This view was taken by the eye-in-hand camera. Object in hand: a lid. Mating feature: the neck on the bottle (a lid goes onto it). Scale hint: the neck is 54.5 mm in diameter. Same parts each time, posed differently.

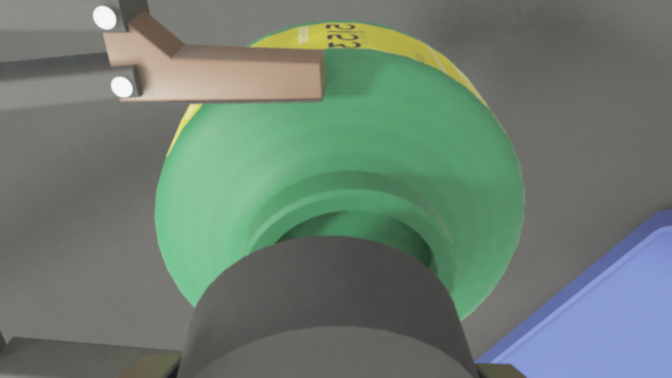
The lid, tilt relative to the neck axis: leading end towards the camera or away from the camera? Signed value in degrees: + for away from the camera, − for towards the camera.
0
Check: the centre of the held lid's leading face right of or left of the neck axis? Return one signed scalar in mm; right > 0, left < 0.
-6.6
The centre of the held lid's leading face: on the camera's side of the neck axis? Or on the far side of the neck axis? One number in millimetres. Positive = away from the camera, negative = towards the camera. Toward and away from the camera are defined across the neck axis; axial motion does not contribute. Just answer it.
2.6
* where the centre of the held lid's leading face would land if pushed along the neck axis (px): (322, 296)
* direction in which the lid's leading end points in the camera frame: [-0.05, -0.51, 0.86]

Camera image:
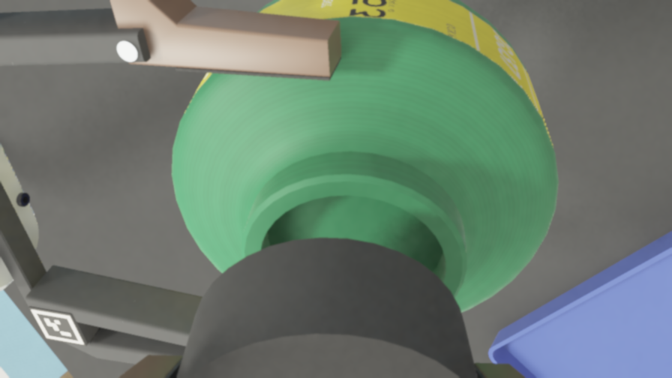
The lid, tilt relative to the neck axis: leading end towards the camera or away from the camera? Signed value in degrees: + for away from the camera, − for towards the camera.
6
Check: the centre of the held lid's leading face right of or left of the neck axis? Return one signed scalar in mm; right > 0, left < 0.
-3.0
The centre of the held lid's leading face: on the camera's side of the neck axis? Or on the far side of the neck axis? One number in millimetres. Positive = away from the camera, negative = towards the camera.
7.0
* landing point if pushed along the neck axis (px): (337, 286)
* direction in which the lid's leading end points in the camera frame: [0.01, -0.54, 0.84]

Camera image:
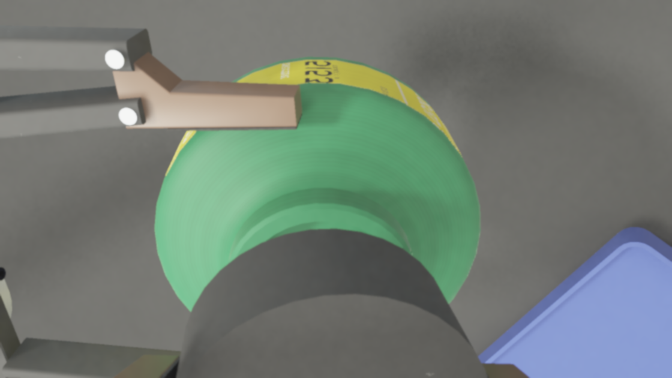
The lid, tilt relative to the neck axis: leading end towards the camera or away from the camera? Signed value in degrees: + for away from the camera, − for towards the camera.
6
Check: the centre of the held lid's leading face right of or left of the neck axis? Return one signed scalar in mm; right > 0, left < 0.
-0.9
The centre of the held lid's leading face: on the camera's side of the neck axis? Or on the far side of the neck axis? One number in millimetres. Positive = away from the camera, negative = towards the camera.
-8.9
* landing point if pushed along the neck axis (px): (317, 262)
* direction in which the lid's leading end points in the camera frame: [-0.13, -0.37, 0.92]

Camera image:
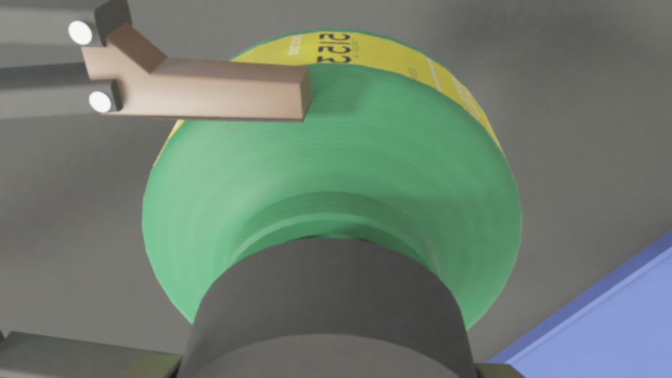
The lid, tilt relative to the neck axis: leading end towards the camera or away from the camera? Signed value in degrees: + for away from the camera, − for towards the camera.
0
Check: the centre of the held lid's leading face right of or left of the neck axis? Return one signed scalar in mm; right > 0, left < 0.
0.0
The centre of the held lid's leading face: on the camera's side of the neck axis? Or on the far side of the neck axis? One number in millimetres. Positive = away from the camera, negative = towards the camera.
0.0
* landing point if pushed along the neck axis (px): (330, 308)
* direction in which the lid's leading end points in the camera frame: [0.01, -0.54, 0.84]
